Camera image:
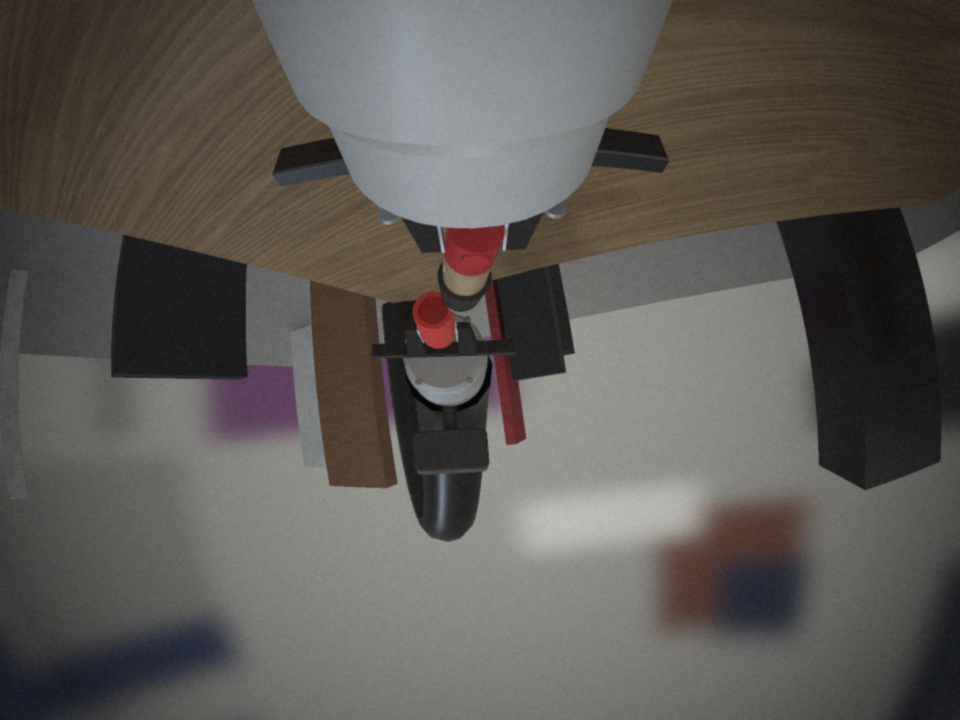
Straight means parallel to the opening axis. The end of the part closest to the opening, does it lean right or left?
It leans left.
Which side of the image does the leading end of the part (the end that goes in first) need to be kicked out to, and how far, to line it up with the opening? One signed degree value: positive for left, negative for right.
-6°
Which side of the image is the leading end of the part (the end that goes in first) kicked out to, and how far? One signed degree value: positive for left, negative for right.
6°
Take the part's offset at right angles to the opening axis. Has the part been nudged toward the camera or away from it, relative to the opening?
Away from it
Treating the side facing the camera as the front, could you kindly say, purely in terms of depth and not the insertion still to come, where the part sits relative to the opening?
Behind it
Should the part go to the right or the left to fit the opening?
It should go to the left.
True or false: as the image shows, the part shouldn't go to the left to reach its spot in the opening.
False
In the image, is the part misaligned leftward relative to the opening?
No
